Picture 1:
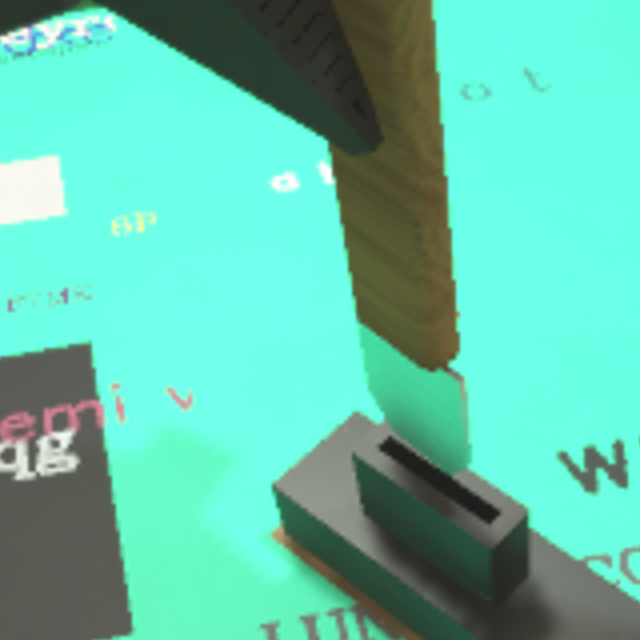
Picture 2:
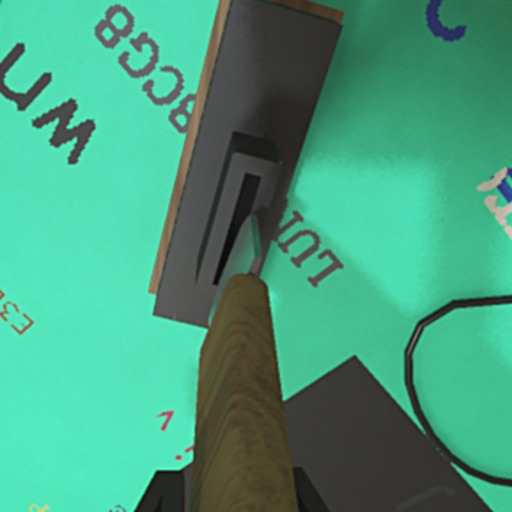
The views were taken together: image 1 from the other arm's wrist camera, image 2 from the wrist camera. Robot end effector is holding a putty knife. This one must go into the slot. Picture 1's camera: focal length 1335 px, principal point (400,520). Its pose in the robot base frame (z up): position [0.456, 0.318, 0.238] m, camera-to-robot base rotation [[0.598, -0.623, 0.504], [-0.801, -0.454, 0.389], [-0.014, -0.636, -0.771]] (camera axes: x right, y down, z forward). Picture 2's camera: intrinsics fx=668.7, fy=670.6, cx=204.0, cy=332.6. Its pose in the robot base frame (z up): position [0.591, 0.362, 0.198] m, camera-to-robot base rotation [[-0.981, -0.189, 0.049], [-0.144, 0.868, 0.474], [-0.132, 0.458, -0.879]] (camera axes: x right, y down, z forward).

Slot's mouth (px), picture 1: (438,479)
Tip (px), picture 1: (422,452)
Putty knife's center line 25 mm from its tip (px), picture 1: (411,366)
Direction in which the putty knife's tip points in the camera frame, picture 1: [0.09, 0.57, 0.82]
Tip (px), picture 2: (231,255)
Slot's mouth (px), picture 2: (235,232)
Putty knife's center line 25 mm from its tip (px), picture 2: (232,302)
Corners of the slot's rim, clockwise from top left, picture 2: (245,172), (261,176), (227,288), (211,284)
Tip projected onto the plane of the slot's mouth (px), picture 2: (231,246)
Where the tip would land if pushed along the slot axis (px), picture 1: (424,469)

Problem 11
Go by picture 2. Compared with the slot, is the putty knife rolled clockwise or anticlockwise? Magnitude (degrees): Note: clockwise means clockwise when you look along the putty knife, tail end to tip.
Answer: 4 deg clockwise

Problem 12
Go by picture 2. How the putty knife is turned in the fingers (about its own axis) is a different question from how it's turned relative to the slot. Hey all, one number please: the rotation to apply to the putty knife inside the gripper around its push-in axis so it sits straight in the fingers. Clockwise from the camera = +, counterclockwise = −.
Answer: -21°

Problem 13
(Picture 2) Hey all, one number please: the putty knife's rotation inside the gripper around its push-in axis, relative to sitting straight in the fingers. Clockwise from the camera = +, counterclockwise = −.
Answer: 21°

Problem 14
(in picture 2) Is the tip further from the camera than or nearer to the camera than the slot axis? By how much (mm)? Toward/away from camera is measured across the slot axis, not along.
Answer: 4 mm further

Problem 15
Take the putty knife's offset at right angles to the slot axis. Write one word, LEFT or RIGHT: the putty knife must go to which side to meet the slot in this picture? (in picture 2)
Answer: RIGHT
